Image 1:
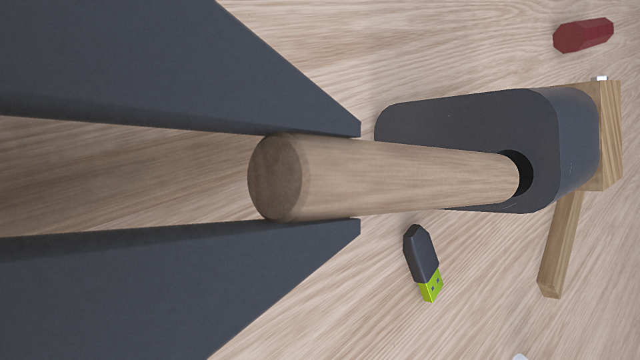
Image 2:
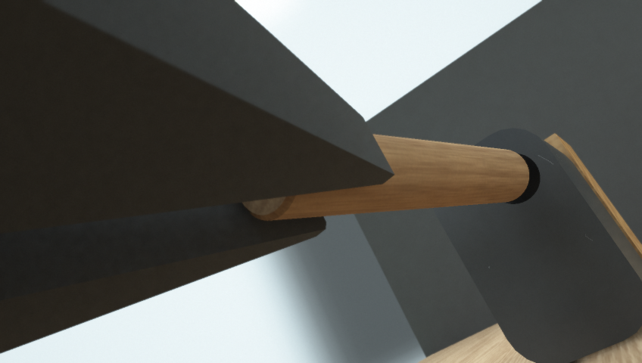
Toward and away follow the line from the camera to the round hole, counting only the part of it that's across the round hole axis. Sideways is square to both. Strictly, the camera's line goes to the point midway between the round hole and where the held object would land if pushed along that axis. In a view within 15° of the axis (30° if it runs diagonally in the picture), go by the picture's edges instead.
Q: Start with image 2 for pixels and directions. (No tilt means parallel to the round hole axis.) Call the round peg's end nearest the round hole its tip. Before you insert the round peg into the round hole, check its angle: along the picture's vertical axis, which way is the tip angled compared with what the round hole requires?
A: Up

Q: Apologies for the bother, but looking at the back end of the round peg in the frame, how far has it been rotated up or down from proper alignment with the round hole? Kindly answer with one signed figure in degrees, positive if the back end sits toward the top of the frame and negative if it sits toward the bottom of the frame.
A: -4°

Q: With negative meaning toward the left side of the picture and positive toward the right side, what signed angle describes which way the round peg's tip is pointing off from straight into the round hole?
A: +8°

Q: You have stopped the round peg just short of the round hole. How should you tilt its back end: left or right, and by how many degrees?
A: Right, 8°
